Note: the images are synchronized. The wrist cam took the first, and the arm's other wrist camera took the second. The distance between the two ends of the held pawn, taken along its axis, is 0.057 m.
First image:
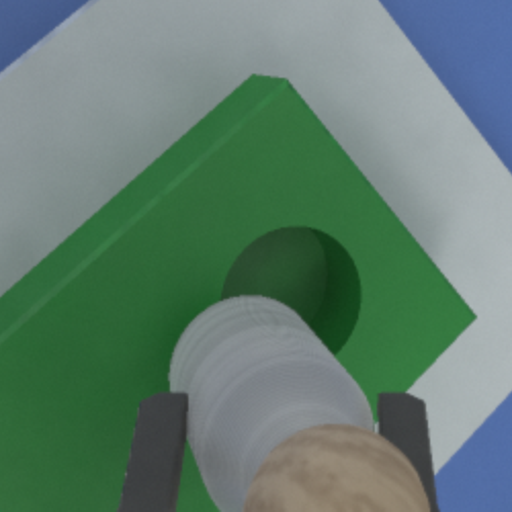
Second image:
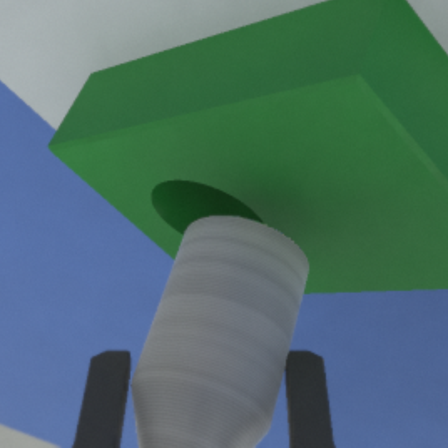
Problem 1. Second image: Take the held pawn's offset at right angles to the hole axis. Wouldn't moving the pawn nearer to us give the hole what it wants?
No

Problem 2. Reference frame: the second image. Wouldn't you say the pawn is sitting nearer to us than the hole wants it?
Yes

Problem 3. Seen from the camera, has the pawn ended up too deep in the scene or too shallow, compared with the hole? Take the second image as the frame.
Too shallow

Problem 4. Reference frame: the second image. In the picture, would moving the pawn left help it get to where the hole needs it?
Yes

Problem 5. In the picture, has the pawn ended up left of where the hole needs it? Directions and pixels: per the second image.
No

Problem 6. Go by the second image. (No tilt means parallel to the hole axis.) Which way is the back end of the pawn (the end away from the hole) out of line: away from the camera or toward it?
Toward it

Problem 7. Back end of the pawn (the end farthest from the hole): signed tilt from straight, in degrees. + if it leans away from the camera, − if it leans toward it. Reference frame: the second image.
-3°

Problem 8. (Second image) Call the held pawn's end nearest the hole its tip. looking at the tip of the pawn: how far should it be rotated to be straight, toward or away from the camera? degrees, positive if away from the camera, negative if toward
-3°

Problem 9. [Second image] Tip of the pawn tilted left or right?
Left

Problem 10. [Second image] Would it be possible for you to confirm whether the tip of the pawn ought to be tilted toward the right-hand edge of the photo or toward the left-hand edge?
It ought to be tilted toward the right-hand edge.

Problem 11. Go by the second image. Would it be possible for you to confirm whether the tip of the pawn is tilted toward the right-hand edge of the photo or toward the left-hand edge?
It is tilted toward the left-hand edge.
